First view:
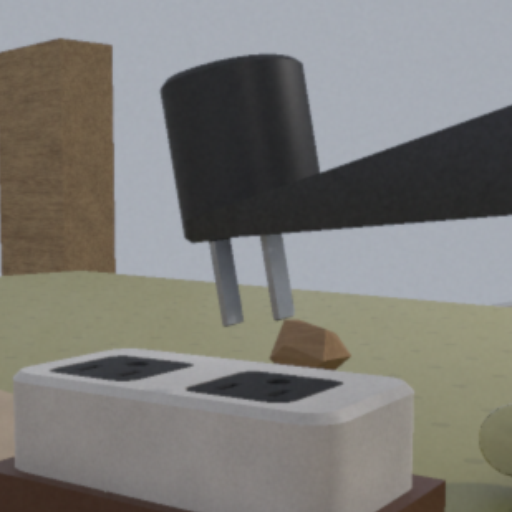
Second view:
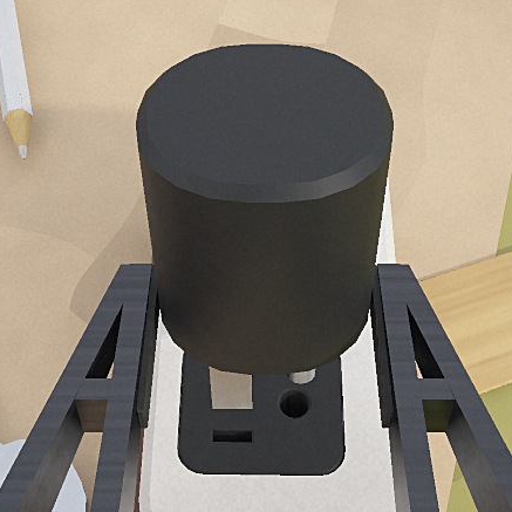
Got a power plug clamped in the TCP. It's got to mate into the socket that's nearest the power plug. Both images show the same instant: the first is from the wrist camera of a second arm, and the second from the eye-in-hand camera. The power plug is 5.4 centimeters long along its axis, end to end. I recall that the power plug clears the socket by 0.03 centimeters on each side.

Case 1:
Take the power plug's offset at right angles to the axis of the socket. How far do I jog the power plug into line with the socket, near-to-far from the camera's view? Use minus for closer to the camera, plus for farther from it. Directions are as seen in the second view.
+1 mm

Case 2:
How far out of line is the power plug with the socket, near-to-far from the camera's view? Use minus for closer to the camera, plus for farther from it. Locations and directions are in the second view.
-1 mm

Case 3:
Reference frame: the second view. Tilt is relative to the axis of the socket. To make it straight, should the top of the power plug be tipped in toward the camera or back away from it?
It should be tipped 10 degrees in toward the camera.

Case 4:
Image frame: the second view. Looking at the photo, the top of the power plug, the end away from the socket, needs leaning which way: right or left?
right

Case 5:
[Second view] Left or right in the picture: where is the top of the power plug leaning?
Left
